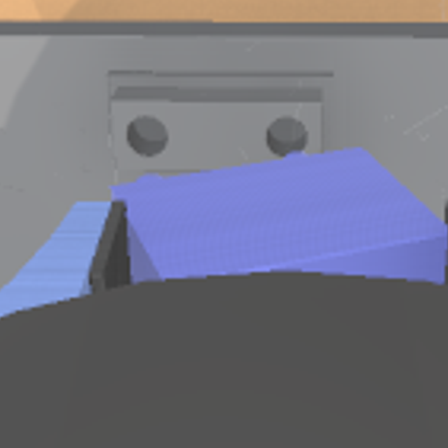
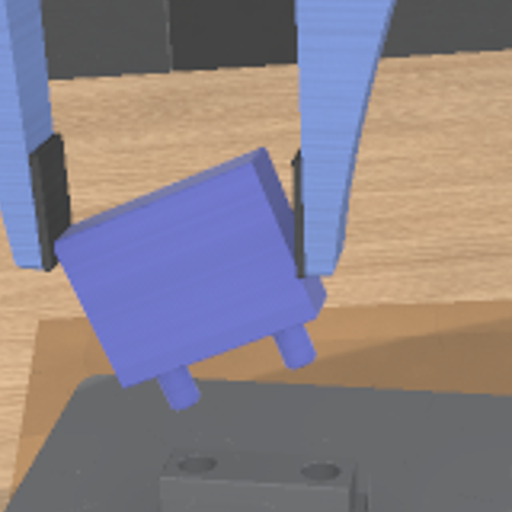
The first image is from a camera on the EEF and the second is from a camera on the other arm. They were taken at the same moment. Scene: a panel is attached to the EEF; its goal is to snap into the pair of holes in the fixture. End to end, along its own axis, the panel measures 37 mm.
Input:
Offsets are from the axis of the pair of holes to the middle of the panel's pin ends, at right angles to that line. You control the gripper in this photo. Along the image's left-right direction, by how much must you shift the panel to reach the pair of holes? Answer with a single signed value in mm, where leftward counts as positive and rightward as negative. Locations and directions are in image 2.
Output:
-2 mm

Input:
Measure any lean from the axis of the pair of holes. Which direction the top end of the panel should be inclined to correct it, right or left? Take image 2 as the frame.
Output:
It should be inclined to the right.

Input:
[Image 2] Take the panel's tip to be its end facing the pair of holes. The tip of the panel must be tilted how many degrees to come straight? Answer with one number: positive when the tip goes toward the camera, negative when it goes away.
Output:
-11°

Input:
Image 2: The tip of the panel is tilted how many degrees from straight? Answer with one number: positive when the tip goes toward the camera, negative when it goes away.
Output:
+11°

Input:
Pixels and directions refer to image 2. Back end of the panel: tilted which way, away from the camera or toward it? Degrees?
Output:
Away from the camera, 11°

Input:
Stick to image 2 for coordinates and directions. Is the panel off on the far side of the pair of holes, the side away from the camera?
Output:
Yes

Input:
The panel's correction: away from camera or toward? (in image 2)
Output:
Toward the camera.
